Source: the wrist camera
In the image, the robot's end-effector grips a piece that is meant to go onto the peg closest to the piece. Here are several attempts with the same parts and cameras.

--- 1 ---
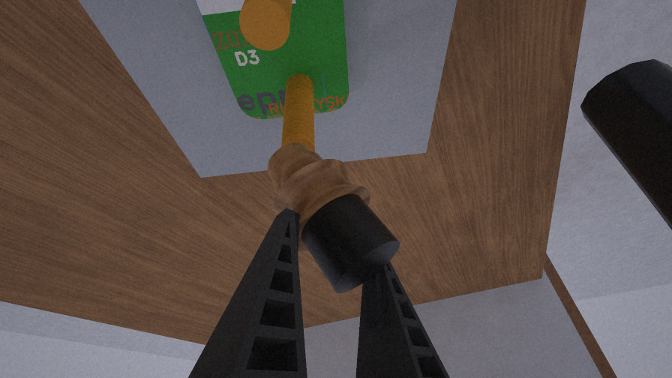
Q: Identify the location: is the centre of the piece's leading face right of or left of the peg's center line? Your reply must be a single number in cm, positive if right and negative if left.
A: -0.38
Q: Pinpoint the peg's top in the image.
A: [297, 151]
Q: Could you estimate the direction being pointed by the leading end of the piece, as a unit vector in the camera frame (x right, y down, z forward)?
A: [-0.55, -0.67, 0.50]

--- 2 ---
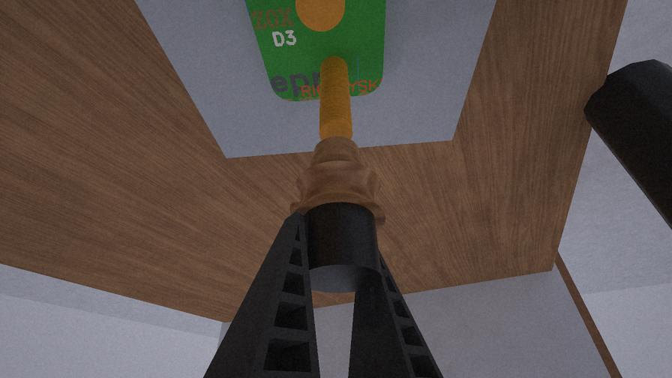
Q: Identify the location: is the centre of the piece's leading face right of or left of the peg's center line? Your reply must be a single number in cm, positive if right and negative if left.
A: 0.00
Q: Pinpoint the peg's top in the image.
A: [335, 134]
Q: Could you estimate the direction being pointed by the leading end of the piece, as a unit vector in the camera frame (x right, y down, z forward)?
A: [-0.02, -0.80, 0.59]

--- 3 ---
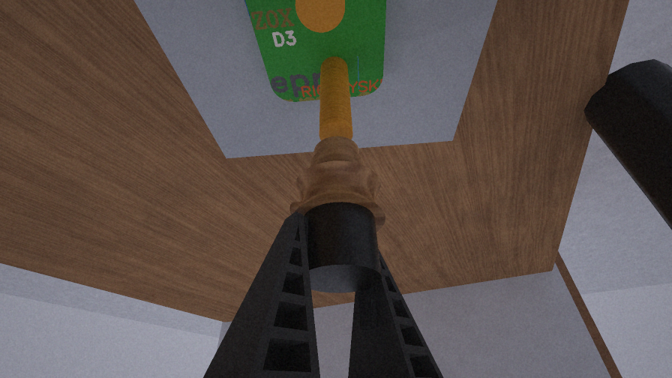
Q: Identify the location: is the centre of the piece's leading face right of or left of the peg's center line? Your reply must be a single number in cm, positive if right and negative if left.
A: 0.00
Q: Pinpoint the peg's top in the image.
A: [336, 135]
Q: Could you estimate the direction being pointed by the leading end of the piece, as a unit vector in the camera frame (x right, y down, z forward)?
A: [-0.02, -0.80, 0.59]

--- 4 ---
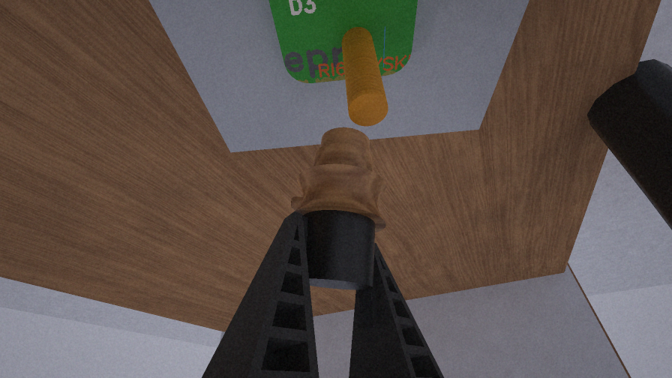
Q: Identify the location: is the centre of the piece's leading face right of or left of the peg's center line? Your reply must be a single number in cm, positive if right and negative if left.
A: -0.99
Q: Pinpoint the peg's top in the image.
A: [368, 110]
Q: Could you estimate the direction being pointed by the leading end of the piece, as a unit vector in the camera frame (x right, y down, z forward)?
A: [0.09, -0.91, 0.41]

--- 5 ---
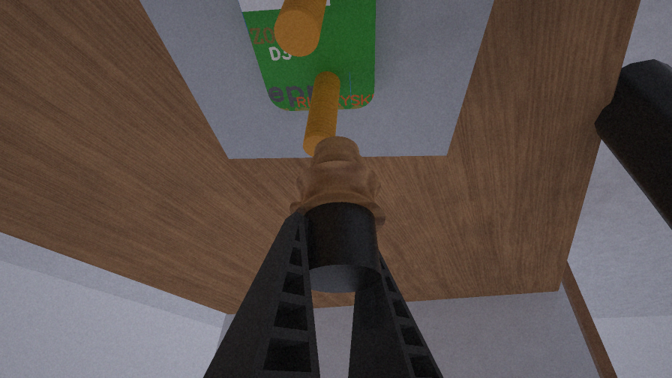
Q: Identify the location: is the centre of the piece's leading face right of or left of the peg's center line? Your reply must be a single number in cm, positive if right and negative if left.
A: 0.81
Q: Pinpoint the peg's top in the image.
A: [318, 147]
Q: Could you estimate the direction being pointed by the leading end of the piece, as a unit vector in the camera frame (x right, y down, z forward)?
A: [-0.02, -0.80, 0.59]
